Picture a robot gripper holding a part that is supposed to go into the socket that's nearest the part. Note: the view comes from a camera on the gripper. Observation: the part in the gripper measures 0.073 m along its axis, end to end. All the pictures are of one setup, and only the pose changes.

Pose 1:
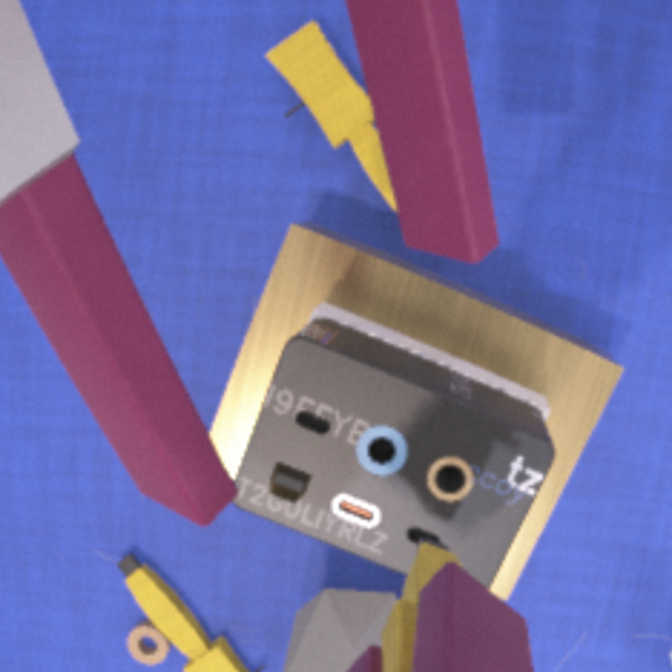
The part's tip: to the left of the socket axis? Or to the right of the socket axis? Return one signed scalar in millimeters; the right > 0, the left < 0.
2.6
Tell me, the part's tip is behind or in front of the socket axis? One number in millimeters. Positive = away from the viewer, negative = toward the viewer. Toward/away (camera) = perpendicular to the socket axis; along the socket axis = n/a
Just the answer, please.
-2.3
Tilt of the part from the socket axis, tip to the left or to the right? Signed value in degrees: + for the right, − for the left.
-1
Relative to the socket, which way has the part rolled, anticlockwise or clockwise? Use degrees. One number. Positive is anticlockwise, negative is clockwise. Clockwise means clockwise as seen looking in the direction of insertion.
1
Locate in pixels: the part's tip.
(434, 547)
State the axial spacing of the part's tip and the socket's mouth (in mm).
10.8 mm

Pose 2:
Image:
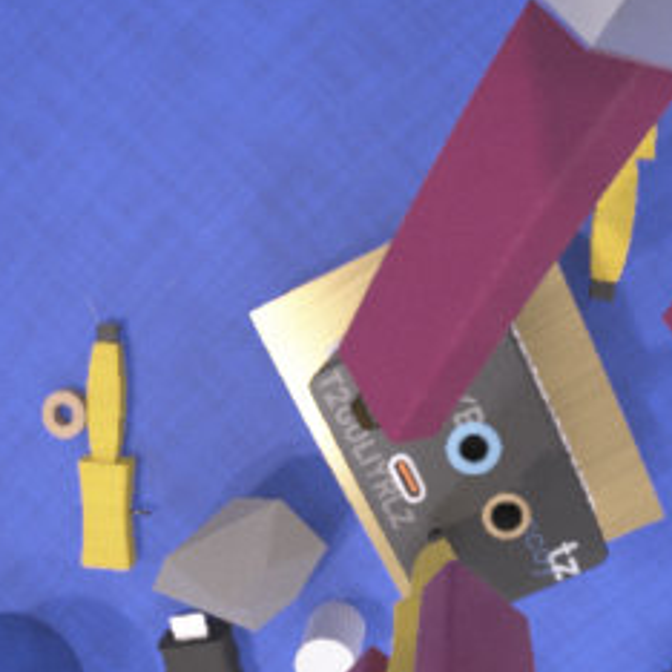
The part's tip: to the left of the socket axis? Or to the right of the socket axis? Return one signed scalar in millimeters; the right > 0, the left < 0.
0.4
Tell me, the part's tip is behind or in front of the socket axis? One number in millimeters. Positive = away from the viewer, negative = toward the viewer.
0.3
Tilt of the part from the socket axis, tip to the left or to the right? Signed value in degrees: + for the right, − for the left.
0
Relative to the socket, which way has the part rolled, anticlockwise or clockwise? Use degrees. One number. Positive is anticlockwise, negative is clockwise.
0
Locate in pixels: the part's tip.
(443, 546)
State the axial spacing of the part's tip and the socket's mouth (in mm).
0.2 mm

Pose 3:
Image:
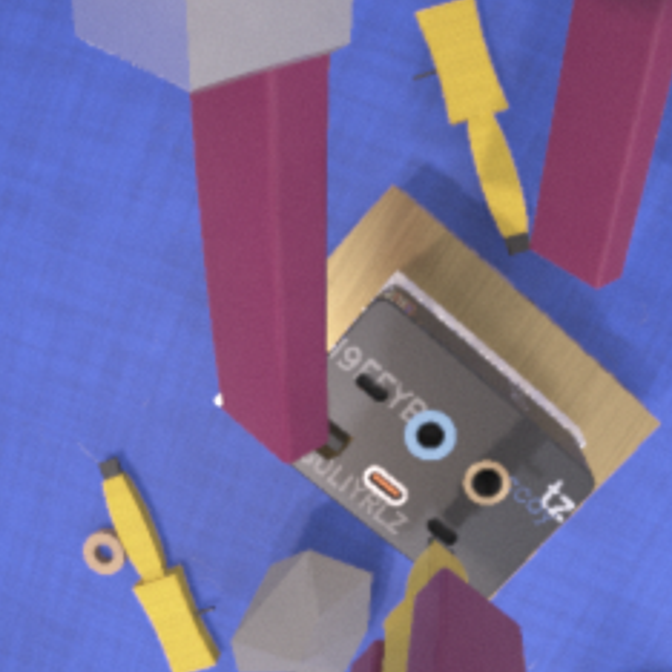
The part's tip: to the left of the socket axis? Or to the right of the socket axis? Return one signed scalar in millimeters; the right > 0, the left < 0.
0.0
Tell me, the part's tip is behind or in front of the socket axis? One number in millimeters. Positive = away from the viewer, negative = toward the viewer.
0.0
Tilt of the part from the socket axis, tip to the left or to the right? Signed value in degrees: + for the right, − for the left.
0
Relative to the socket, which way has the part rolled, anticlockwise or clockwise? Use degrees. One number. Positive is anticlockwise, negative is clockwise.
0
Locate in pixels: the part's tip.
(440, 548)
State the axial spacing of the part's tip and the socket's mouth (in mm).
9.8 mm

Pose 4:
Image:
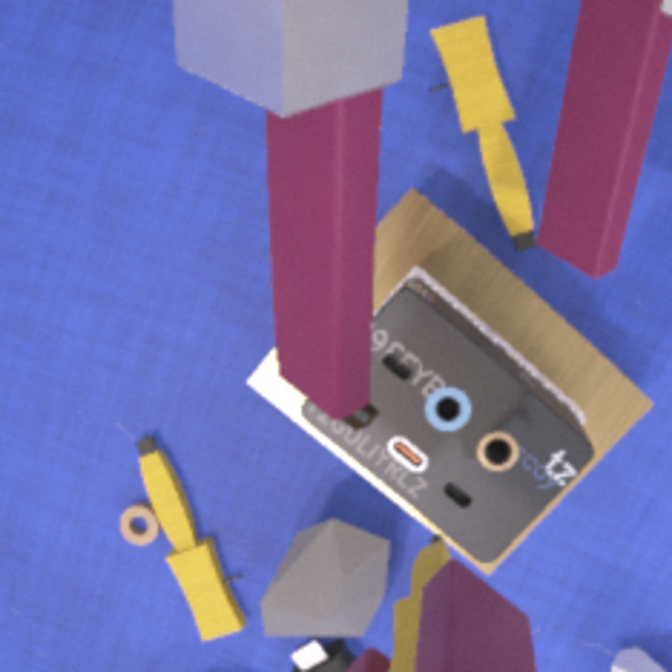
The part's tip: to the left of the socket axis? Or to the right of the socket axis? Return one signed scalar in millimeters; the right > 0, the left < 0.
-3.2
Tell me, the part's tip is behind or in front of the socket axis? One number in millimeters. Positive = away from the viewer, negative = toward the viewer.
0.0
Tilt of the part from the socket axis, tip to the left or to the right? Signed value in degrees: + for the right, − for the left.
0
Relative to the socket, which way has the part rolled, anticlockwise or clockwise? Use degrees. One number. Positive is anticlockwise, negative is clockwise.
-26
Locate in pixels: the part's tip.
(440, 548)
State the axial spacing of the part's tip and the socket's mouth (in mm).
36.1 mm

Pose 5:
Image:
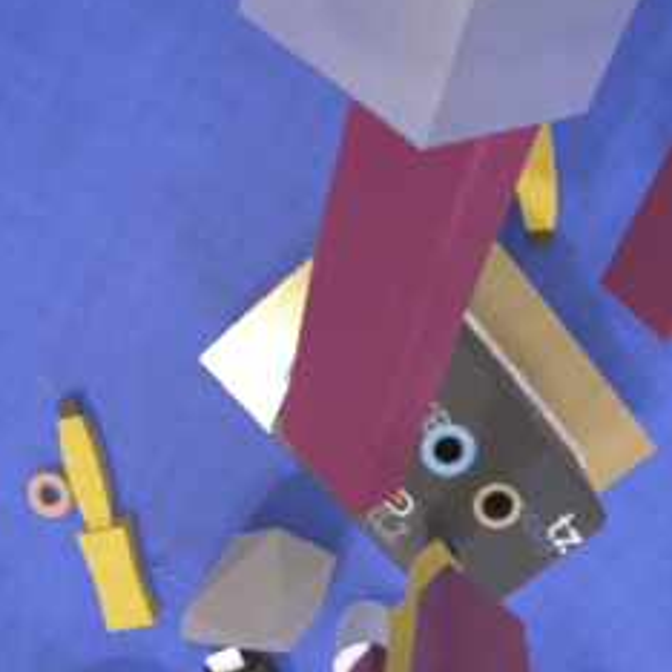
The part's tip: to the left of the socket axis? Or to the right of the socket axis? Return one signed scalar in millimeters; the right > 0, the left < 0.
-0.2
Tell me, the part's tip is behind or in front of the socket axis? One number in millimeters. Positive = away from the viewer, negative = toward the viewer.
-0.3
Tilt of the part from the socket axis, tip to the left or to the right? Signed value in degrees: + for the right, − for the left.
3
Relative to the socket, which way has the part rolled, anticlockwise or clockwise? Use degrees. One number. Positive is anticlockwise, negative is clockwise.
-2
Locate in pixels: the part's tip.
(440, 548)
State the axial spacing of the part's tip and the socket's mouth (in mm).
0.7 mm

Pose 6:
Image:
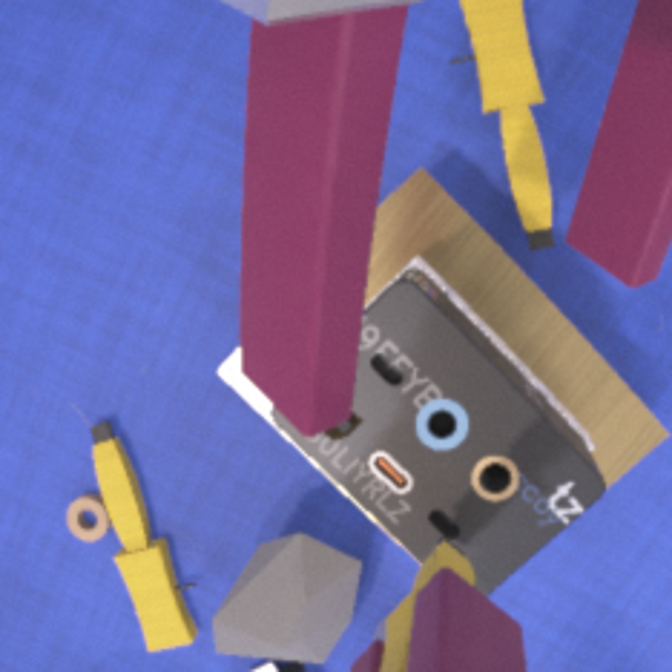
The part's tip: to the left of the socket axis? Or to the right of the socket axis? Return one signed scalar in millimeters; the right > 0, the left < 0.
1.6
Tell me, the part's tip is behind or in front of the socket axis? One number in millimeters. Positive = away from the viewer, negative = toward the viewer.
3.5
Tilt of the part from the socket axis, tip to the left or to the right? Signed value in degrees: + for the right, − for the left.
2
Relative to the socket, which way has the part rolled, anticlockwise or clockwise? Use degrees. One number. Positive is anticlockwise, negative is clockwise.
5
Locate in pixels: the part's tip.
(451, 548)
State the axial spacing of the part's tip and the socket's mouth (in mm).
4.9 mm

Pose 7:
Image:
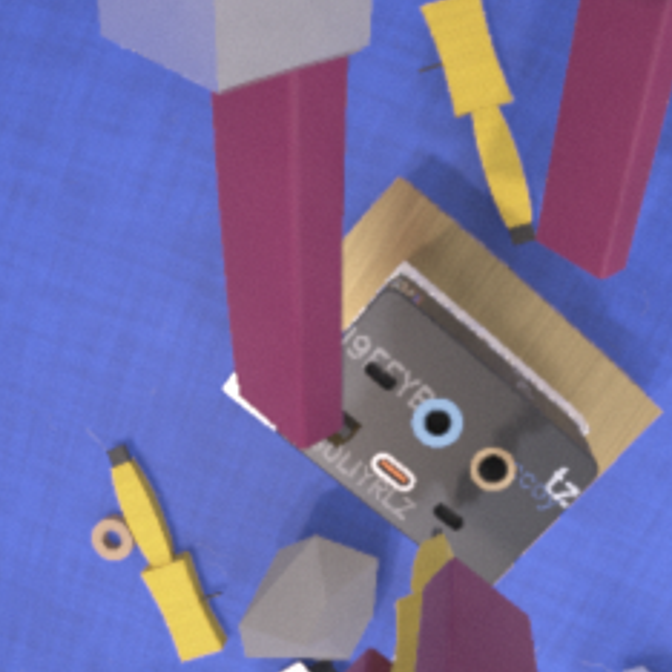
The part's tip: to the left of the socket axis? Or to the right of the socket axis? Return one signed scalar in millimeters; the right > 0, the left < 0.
-1.3
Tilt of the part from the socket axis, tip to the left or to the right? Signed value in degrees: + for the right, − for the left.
0
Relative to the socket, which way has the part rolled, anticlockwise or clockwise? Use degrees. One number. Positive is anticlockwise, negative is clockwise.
-28
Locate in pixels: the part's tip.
(441, 541)
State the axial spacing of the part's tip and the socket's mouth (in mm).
14.8 mm

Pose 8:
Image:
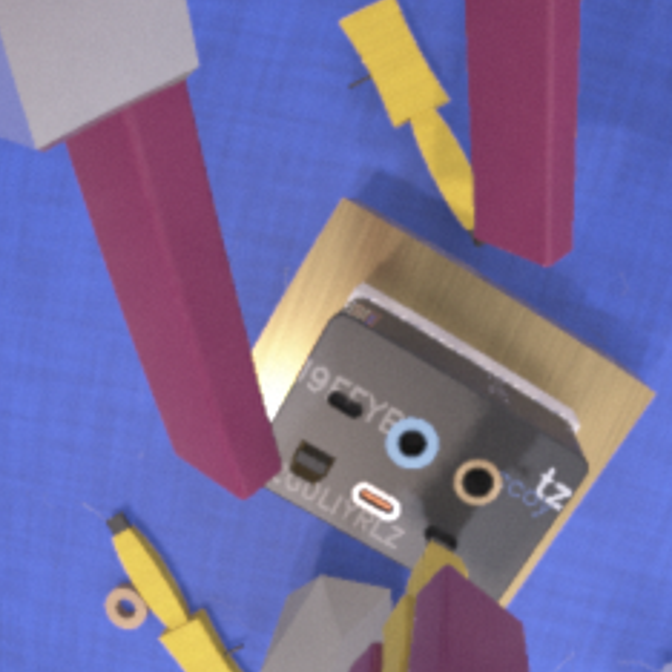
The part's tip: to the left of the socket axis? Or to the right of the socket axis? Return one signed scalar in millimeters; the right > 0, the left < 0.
0.1
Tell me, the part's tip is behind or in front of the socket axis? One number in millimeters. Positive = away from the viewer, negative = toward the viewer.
0.1
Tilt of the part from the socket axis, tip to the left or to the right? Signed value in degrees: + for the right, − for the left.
0
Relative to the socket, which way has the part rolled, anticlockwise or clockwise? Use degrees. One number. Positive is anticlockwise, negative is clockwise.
0
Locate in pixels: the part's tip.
(440, 548)
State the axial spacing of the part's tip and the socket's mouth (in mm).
5.0 mm
